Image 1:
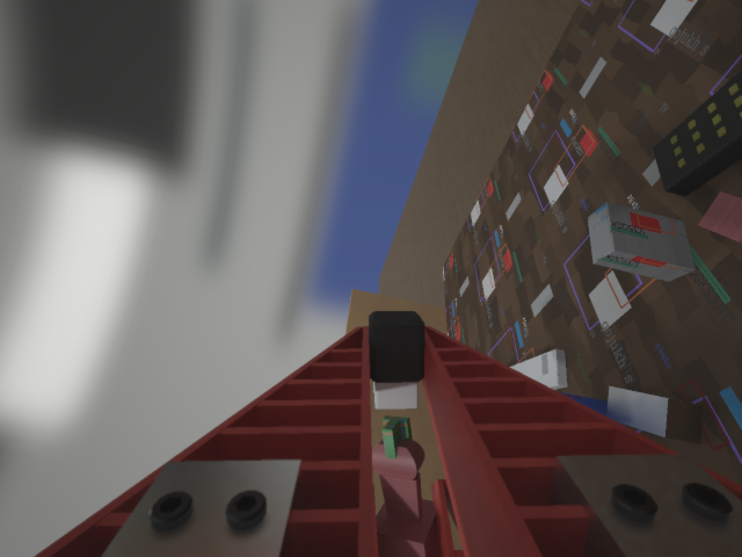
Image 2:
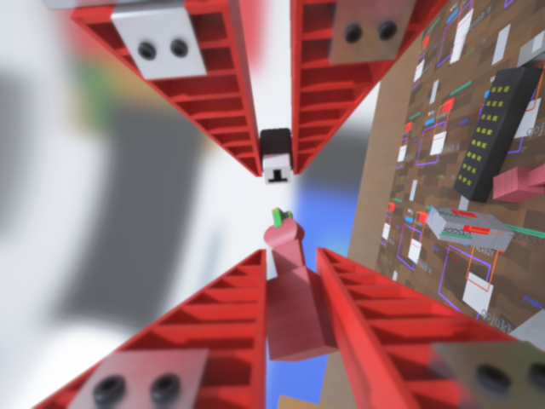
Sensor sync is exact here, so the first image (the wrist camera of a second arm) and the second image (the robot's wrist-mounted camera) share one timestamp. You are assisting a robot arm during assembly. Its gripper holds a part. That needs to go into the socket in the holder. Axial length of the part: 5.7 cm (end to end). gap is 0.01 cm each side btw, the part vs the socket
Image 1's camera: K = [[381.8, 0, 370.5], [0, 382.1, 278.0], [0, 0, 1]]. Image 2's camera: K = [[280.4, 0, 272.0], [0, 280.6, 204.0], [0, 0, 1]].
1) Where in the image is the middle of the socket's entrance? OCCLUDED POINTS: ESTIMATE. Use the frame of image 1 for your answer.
[395, 399]

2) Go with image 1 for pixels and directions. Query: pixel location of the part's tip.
[392, 422]

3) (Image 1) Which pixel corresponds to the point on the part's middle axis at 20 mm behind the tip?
[400, 482]

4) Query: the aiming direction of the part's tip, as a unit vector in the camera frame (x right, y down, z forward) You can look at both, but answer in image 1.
[-0.14, -0.99, -0.10]

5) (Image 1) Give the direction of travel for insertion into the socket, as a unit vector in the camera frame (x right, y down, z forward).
[-0.01, -0.99, -0.10]

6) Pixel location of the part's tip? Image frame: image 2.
[279, 212]

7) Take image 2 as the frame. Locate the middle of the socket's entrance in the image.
[277, 175]

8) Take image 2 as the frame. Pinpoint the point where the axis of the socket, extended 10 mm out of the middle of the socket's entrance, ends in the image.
[278, 194]

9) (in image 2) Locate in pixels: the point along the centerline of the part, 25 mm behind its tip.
[290, 264]

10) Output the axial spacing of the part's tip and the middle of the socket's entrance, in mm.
12.0

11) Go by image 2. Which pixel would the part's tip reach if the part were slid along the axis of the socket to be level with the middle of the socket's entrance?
[278, 190]

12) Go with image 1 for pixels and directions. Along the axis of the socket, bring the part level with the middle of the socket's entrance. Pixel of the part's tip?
[392, 385]

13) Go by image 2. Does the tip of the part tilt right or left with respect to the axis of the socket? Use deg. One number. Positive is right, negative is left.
-8

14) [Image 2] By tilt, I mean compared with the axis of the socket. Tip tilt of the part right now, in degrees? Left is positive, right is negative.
+8°

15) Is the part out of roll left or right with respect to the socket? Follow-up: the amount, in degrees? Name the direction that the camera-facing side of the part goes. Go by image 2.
27° left

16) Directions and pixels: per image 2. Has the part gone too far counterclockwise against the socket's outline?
Yes

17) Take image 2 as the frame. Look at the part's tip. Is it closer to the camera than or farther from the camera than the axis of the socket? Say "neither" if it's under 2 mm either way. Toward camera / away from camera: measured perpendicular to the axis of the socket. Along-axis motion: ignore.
Farther

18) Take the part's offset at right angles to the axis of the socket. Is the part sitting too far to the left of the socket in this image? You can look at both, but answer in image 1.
Yes

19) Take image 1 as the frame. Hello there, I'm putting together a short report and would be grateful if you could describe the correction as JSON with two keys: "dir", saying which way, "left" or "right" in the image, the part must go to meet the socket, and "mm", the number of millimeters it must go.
{"dir": "right", "mm": 0.9}
